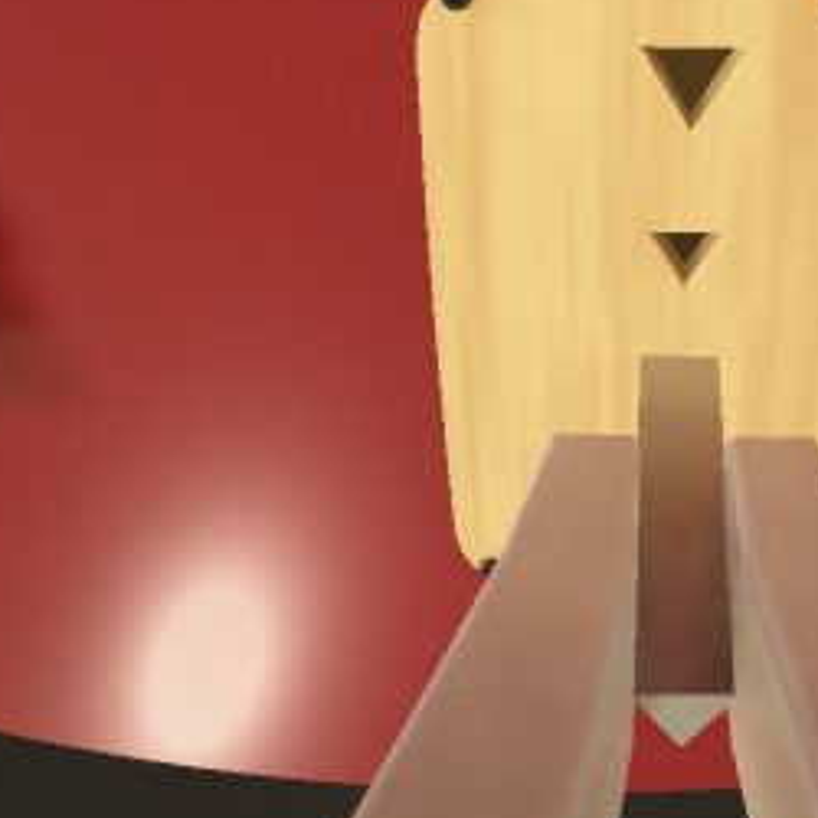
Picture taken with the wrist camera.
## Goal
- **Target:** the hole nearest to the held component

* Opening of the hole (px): (686, 251)
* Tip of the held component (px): (678, 373)
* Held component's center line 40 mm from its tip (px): (682, 635)
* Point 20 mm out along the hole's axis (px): (688, 337)
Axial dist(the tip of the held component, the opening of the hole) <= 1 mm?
No
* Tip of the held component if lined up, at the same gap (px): (689, 366)
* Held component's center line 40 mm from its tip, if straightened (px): (682, 635)
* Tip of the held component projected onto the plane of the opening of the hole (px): (676, 258)
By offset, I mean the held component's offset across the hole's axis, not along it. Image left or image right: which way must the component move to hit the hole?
Image right
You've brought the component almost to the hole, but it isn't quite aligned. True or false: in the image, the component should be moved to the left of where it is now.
False
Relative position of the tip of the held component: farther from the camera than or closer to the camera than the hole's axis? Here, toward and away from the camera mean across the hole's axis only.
Farther
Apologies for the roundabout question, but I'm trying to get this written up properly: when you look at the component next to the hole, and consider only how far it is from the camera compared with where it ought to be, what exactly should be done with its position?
Move it closer to the camera
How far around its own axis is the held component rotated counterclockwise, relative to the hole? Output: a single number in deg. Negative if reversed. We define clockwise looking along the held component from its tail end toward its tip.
0
